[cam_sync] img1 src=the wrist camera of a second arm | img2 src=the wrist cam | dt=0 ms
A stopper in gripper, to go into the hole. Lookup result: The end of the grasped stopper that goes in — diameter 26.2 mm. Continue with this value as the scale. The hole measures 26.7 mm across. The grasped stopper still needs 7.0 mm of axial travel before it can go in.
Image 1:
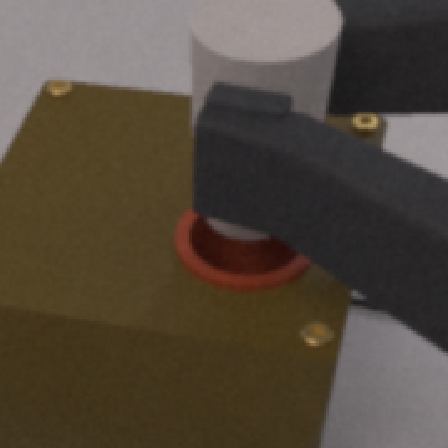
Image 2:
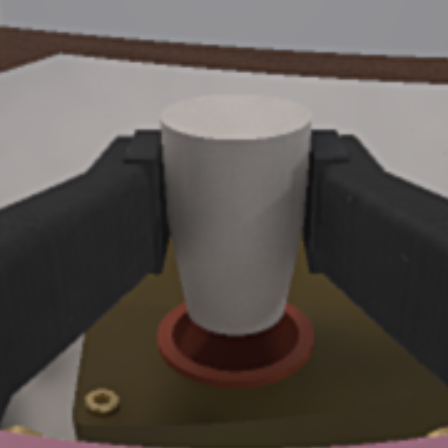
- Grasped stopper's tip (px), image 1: (249, 210)
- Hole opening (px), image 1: (246, 235)
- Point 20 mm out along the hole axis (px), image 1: (253, 159)
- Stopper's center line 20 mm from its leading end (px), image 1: (256, 130)
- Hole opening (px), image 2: (235, 332)
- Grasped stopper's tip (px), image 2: (235, 306)
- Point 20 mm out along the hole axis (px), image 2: (235, 254)
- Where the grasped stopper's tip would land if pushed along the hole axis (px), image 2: (235, 332)
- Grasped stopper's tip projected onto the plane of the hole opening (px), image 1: (247, 235)
